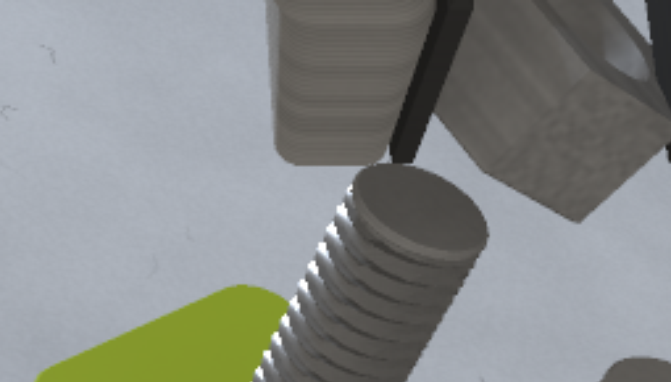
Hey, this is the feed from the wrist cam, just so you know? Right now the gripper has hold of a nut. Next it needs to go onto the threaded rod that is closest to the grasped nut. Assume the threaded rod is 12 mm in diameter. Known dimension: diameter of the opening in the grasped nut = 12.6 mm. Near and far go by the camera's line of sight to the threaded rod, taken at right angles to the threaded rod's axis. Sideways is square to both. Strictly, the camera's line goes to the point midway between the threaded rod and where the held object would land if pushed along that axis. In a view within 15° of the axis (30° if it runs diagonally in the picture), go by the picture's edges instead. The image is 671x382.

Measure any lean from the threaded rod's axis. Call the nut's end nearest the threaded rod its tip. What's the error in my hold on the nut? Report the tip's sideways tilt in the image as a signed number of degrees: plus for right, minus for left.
-17°

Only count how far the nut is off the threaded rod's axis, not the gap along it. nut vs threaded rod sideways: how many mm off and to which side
1 mm, right

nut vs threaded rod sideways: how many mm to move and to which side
1 mm, left

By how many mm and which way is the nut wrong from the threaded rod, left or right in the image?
1 mm right

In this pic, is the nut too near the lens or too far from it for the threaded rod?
Too far

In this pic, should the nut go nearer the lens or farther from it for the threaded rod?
Nearer

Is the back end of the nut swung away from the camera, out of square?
Yes
